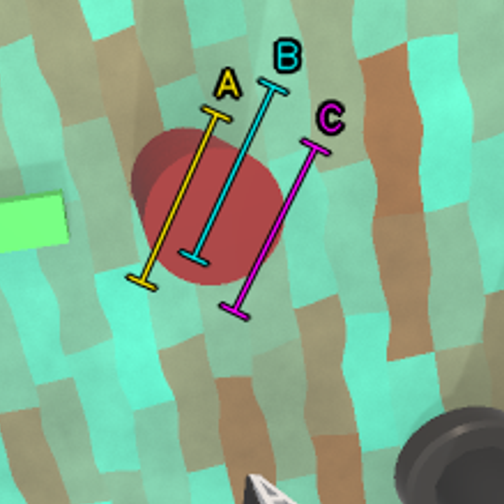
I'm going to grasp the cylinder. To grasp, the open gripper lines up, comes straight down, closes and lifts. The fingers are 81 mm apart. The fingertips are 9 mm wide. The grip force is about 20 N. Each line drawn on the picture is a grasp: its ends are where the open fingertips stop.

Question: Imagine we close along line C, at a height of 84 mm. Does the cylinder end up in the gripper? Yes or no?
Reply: No
